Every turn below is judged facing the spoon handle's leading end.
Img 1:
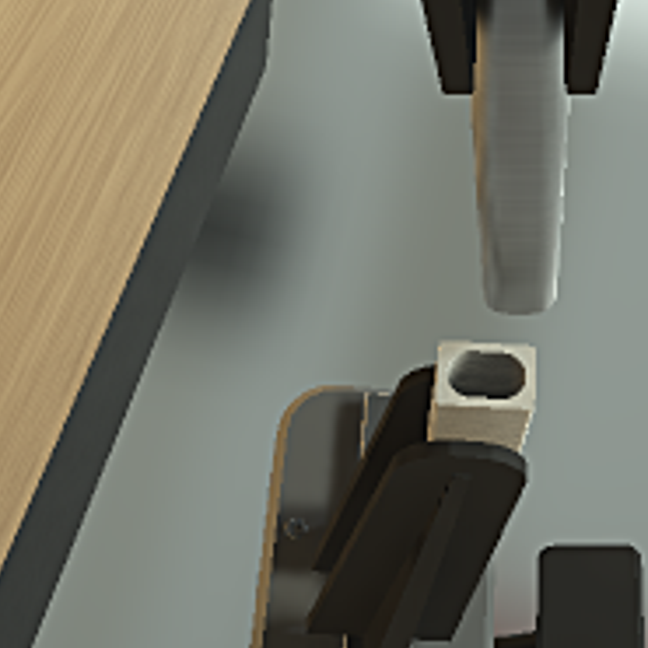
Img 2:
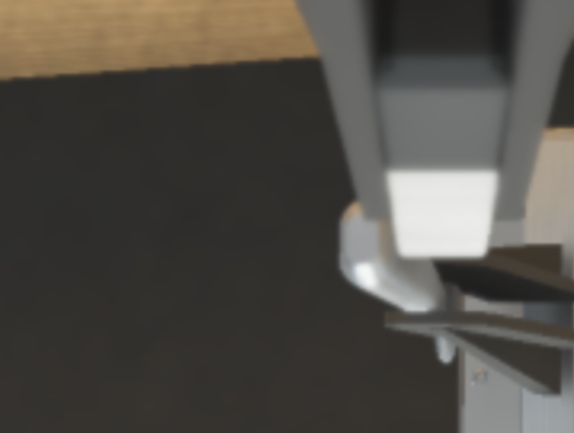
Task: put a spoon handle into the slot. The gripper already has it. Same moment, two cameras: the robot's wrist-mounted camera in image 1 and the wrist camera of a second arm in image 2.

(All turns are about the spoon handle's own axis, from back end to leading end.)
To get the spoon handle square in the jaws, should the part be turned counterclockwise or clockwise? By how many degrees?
0°
